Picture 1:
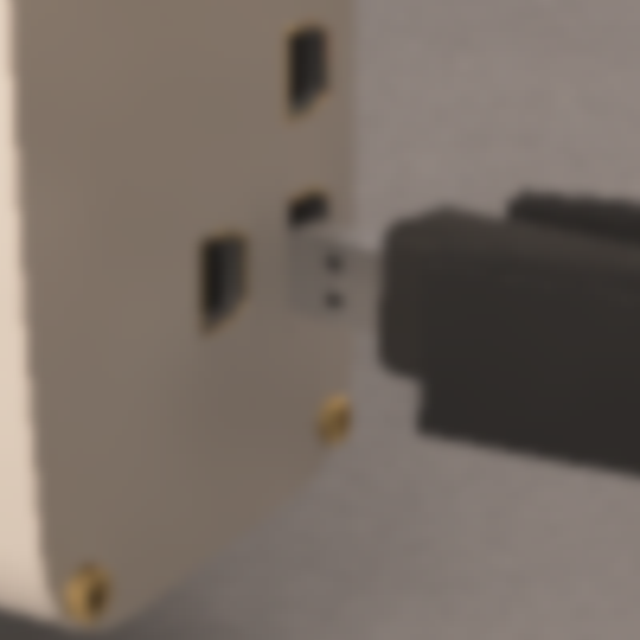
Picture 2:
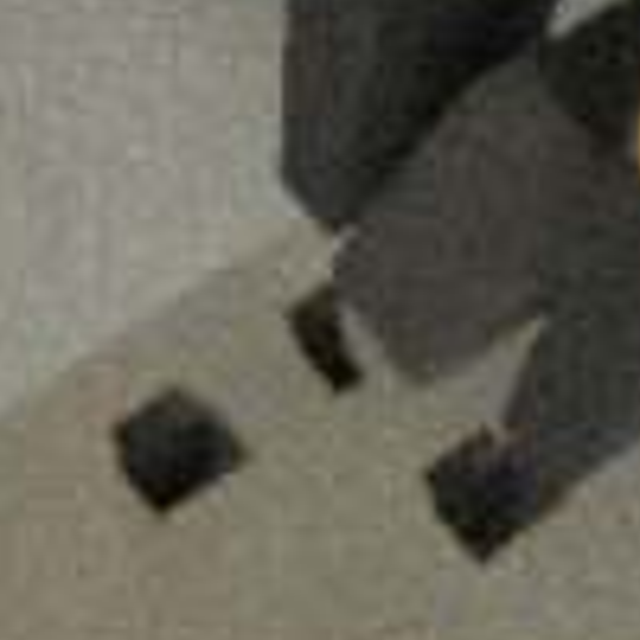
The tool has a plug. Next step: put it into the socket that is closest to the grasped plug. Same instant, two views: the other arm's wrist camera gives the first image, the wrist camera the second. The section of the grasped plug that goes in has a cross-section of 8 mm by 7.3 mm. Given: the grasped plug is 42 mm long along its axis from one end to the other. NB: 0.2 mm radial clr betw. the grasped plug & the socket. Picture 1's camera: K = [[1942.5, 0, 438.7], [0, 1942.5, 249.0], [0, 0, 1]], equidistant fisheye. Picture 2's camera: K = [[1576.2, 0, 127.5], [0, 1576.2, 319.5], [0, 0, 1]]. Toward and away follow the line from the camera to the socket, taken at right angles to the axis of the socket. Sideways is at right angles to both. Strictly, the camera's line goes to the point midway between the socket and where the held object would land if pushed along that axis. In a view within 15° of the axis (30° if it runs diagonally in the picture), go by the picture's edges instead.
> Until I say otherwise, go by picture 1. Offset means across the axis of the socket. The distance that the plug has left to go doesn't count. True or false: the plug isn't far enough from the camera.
True
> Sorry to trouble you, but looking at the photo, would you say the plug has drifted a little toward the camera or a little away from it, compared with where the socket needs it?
toward
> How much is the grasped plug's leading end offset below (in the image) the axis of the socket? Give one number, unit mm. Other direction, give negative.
2.6
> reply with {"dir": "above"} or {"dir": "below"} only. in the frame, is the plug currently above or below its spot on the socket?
{"dir": "below"}
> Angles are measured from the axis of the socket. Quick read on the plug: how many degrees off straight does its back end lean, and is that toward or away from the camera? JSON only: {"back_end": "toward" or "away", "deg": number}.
{"back_end": "toward", "deg": 10}
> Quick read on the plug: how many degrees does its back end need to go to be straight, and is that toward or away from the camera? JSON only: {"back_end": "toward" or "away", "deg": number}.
{"back_end": "away", "deg": 10}
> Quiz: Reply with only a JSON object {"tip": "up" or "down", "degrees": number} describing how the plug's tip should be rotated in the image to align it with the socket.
{"tip": "down", "degrees": 4}
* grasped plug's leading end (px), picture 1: (312, 262)
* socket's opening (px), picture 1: (309, 233)
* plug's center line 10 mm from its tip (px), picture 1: (395, 283)
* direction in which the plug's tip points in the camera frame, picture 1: [-0.81, -0.19, 0.56]
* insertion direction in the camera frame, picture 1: [-0.90, -0.14, 0.41]
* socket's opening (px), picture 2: (348, 328)
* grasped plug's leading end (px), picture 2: (395, 331)
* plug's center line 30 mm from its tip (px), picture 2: (560, 171)
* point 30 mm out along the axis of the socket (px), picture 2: (430, 100)
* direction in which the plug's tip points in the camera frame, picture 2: [-0.14, 0.30, 0.94]
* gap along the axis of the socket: 1.9 mm
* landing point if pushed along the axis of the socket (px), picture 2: (390, 342)
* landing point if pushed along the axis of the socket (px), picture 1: (295, 259)
